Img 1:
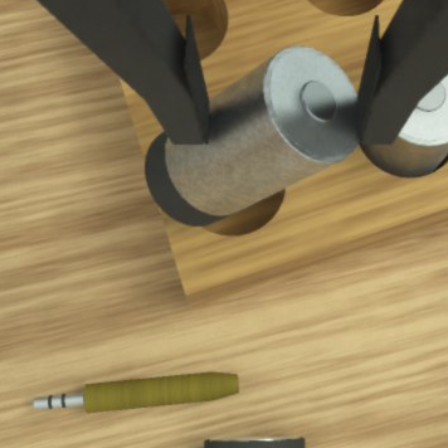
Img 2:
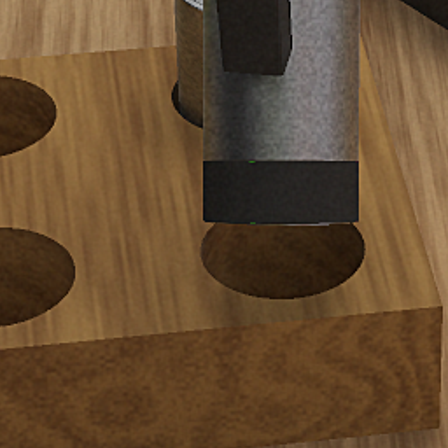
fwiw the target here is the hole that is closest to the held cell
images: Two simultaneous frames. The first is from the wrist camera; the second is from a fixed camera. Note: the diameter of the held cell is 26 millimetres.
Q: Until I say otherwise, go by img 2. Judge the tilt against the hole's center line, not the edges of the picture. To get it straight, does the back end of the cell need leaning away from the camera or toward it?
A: Toward the camera
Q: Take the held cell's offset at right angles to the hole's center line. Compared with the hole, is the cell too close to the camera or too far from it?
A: Too close
